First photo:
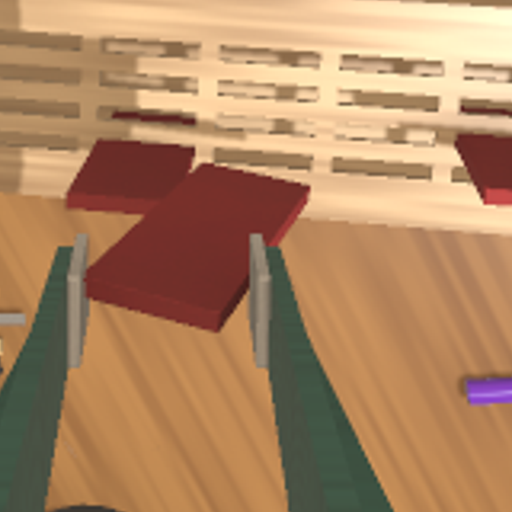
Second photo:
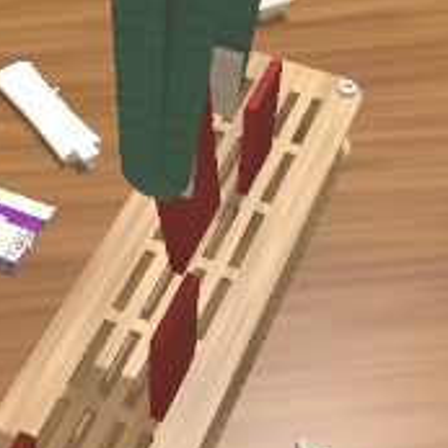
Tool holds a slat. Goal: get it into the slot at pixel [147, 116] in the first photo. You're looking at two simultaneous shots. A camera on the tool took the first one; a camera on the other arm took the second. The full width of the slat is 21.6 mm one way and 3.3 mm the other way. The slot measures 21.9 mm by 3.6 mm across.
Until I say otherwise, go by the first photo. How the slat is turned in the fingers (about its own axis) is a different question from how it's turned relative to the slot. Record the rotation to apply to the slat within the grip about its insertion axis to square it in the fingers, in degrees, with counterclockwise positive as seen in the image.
+6°
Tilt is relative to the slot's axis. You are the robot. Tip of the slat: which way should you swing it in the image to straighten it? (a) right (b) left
b
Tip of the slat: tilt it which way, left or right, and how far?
13° to the left
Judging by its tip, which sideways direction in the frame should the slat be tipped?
Left
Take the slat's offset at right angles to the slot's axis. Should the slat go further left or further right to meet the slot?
left
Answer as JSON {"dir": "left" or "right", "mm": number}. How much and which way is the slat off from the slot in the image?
{"dir": "right", "mm": 25}
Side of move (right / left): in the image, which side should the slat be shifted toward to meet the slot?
Left
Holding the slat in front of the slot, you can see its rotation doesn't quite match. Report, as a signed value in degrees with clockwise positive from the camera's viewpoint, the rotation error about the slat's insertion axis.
+3 degrees
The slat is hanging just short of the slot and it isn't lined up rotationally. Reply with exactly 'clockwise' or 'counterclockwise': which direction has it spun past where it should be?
clockwise
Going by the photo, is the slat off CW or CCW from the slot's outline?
It's off 3° CW.
